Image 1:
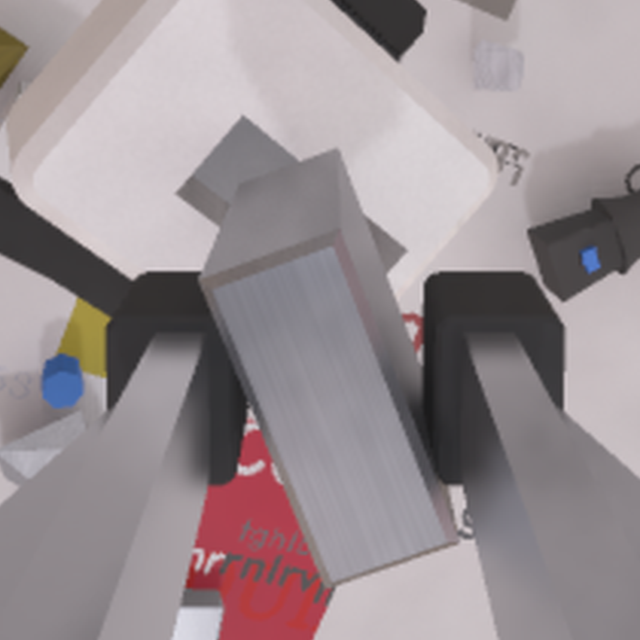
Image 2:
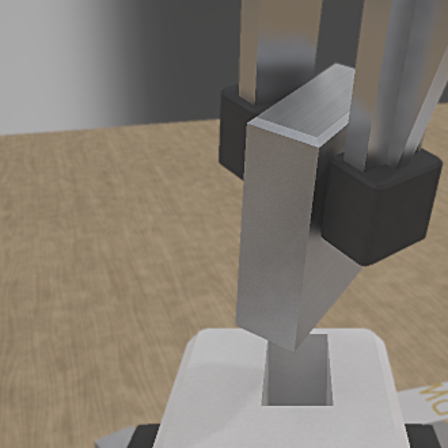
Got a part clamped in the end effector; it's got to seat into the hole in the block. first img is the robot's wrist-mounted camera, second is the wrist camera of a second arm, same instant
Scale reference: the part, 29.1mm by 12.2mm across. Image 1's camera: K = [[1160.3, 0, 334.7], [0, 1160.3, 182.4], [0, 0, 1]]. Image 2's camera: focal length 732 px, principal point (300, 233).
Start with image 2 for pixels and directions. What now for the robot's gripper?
Tilt the part's rear end 5° left and 18° away from the camera, pivoting on its leading end. Turn it 28° counterclockwise, as seen from its rear end. Move the part 0.9 mm left and 2.2 mm toward the camera. Then push it straight in.
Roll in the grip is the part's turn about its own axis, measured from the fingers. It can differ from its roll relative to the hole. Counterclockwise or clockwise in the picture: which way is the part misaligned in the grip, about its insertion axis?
counterclockwise
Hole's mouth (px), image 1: (296, 223)
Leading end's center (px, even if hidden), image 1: (333, 278)
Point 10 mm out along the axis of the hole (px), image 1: (317, 251)
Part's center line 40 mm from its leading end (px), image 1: (332, 408)
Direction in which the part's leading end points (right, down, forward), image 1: [0.00, -0.19, 0.98]
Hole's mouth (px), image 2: (297, 366)
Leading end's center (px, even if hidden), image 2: (302, 299)
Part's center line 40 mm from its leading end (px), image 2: (325, 109)
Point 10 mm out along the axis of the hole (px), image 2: (297, 319)
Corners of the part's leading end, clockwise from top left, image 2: (311, 255), (355, 272), (291, 350), (242, 328)
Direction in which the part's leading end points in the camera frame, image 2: [-0.09, 0.82, 0.57]
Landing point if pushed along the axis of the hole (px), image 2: (302, 361)
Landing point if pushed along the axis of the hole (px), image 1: (303, 238)
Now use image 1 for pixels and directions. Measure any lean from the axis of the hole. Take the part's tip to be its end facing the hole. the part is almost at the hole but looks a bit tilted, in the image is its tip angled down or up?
its tip is angled down.
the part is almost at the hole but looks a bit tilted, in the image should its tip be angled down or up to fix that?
its tip should be angled up.
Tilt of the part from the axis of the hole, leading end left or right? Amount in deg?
Right, 16°
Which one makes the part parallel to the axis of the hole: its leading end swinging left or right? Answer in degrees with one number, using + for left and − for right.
16
